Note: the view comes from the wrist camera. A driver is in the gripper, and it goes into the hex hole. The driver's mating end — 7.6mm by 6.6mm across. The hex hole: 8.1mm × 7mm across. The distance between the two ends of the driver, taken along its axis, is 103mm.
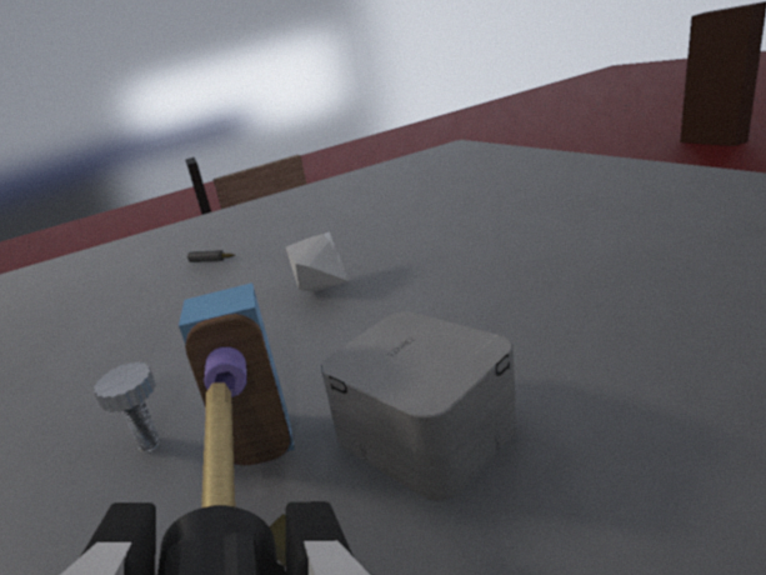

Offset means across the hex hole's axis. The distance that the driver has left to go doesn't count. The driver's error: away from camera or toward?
Toward the camera.

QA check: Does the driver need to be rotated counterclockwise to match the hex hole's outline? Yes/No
Yes

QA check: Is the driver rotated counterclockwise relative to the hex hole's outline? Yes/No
No

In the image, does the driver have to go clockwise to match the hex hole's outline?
No.

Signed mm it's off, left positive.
2.0 mm
